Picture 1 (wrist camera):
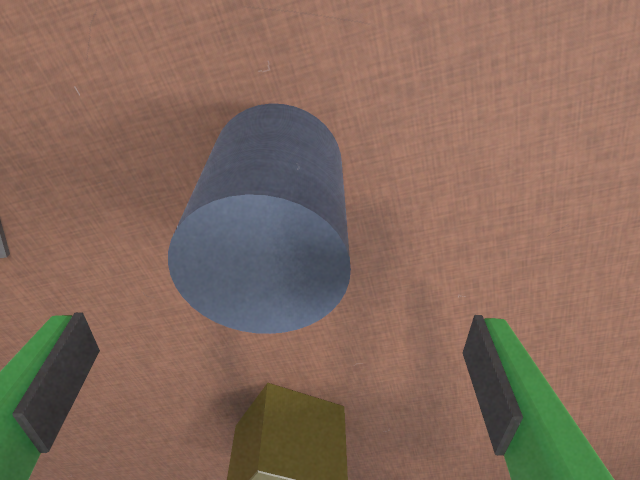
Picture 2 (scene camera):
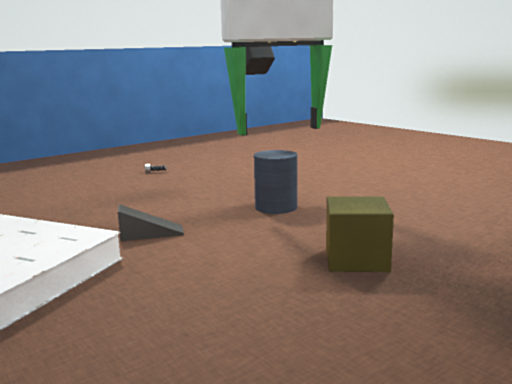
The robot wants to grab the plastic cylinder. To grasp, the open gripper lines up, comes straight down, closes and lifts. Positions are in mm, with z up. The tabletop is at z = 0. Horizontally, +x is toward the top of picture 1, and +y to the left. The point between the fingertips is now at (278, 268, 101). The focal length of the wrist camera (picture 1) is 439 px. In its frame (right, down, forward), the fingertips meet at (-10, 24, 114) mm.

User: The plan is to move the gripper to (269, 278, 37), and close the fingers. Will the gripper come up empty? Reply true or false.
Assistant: false

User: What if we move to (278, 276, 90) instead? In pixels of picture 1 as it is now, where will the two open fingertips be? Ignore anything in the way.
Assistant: (79, 299) and (426, 302)

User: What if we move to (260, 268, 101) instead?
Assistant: (111, 374) and (455, 377)

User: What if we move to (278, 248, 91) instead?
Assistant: (178, 303) and (528, 306)

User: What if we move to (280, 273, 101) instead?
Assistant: (71, 325) and (450, 328)
